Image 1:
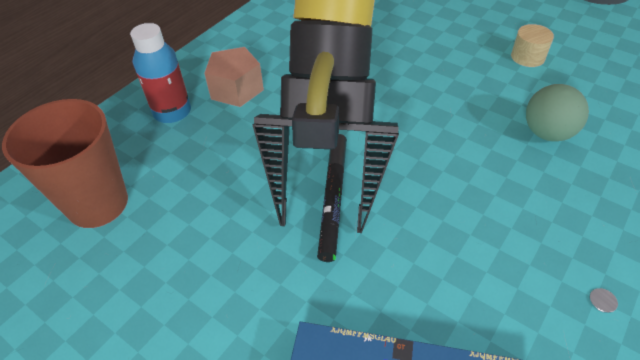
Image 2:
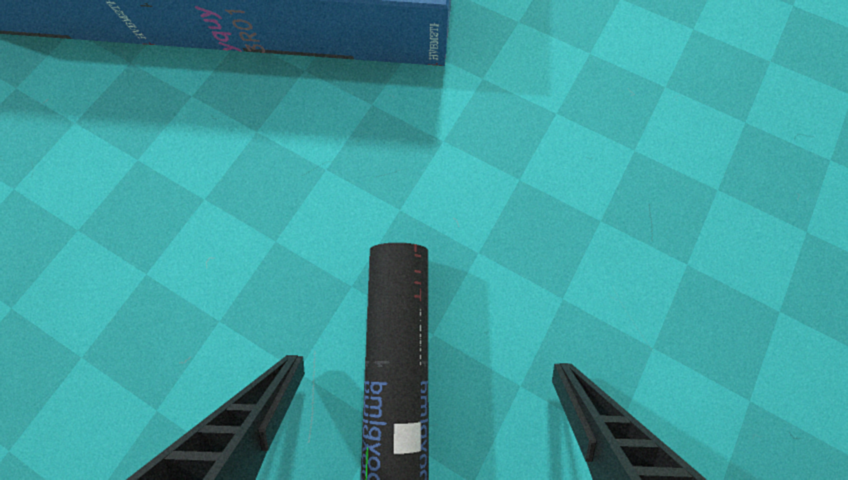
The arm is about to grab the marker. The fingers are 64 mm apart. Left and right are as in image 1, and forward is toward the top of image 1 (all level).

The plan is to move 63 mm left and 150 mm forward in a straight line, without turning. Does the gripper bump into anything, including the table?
Yes.
